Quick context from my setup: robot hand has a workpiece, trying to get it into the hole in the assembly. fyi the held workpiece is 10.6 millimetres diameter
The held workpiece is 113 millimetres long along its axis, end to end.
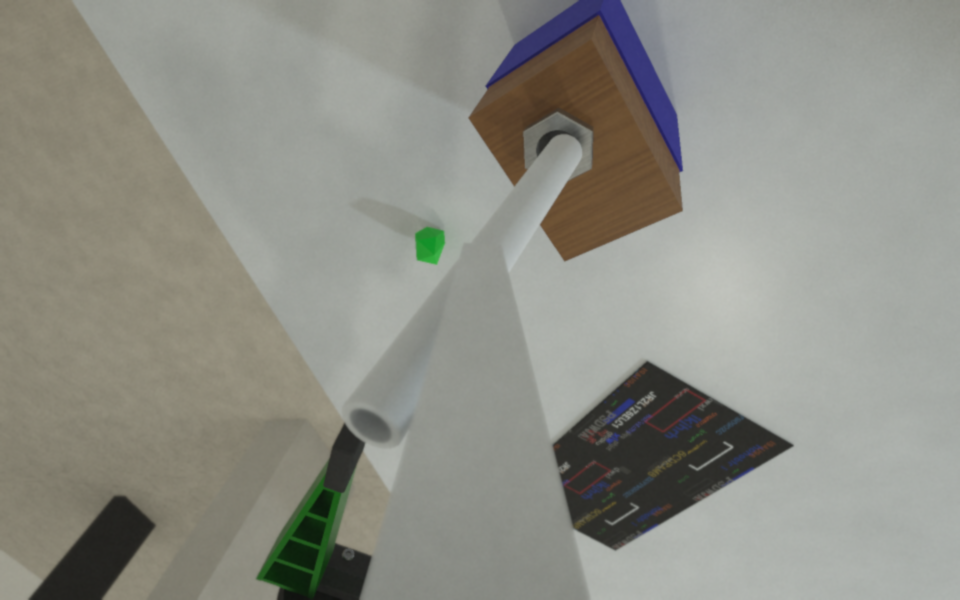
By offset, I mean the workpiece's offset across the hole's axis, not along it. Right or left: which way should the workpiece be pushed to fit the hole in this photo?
It should be pushed to the left.

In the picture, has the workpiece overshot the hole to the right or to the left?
It has overshot to the right.

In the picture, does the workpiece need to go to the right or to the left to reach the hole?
It needs to go to the left.

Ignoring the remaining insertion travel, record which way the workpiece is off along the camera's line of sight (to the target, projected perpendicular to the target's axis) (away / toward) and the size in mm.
Toward, 2.0 mm

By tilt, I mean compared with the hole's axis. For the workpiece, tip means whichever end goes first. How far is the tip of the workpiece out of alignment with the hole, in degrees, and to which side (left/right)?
9 degrees, right

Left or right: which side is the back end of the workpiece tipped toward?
Left
